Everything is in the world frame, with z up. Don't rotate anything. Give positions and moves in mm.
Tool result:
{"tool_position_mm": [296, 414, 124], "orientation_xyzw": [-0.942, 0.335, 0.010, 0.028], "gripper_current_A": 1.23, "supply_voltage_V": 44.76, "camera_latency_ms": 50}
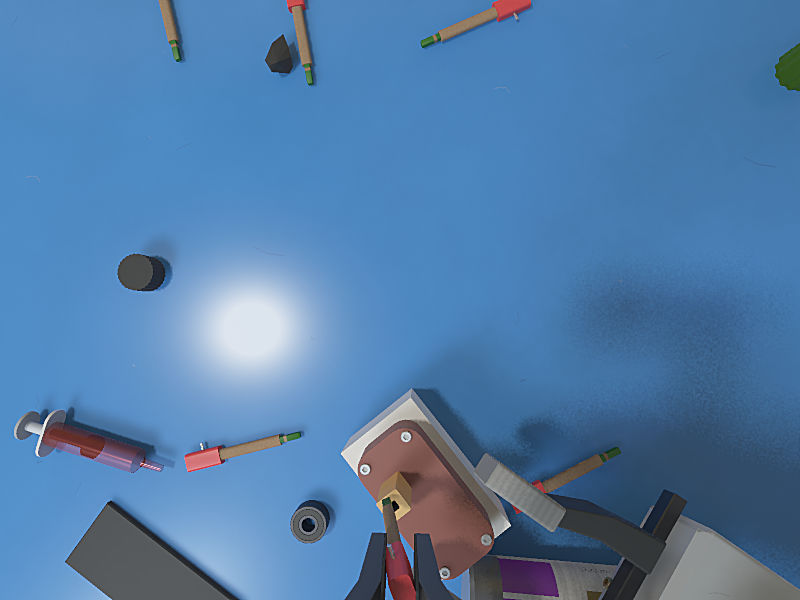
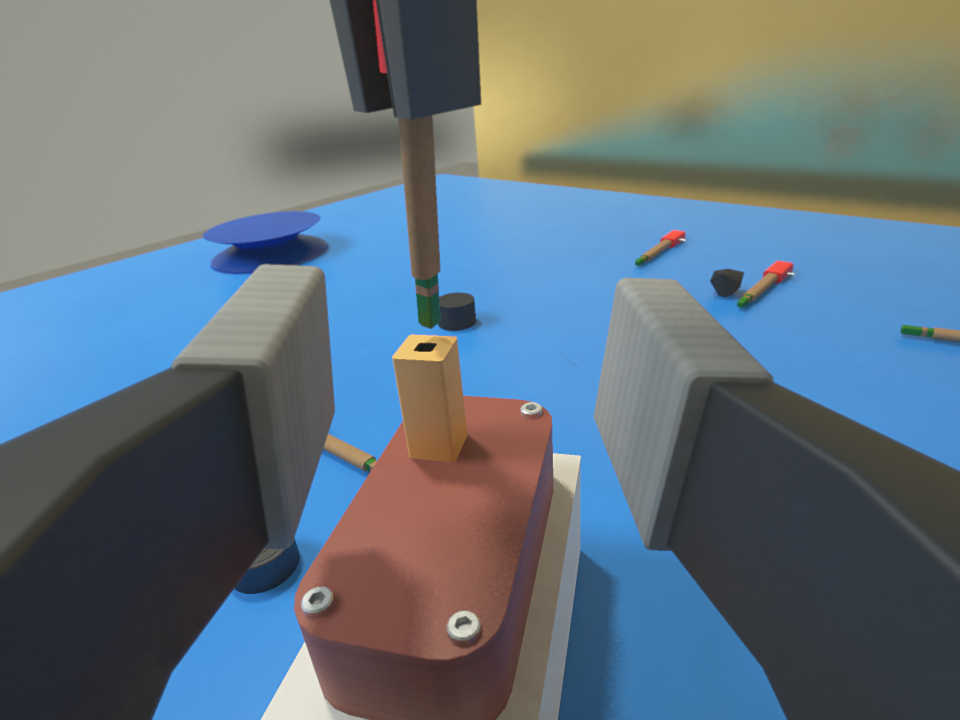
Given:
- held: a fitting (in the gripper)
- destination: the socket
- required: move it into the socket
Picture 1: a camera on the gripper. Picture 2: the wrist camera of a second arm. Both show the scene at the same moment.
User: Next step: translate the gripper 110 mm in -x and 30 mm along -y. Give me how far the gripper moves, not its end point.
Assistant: [-110, -30, 0]
